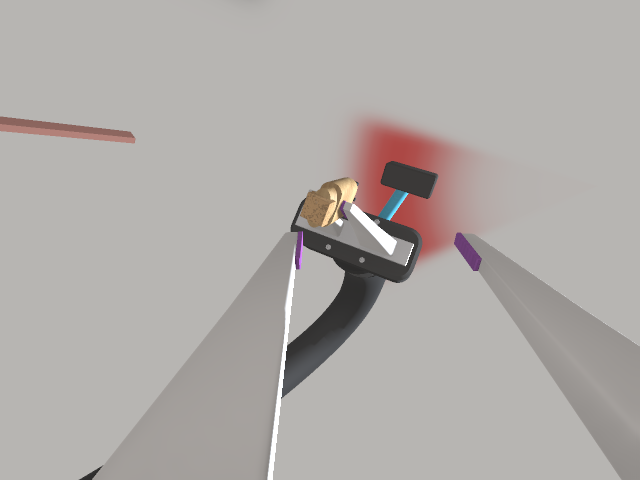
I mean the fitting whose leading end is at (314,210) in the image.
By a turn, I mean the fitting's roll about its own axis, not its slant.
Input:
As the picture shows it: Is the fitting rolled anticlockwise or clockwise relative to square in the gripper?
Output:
Clockwise
